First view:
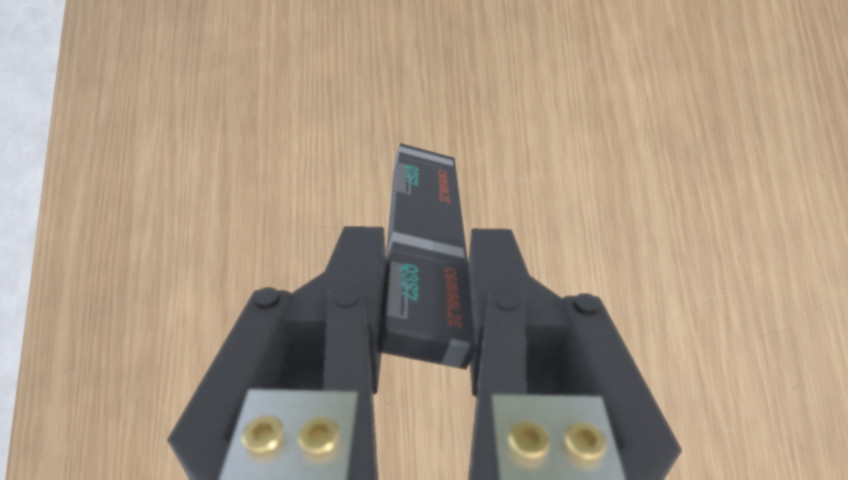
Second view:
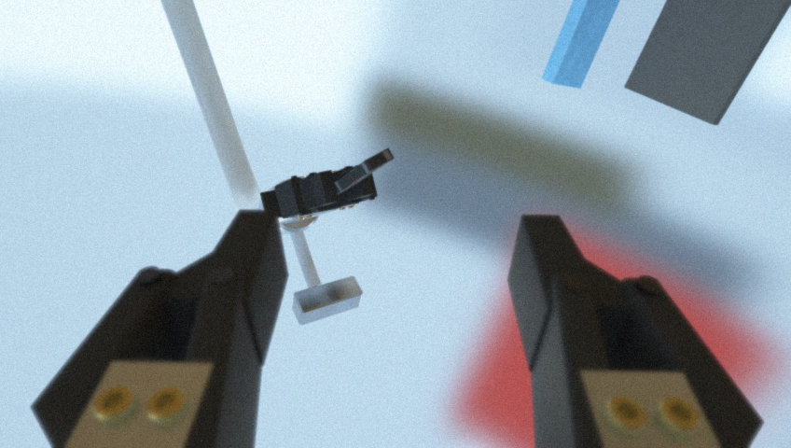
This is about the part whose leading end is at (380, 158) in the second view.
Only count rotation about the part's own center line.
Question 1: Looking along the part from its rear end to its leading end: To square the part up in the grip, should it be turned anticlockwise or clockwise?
anticlockwise

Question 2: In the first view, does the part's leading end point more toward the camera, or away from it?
away

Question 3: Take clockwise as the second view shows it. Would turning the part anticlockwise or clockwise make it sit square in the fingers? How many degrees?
clockwise, 15.8°
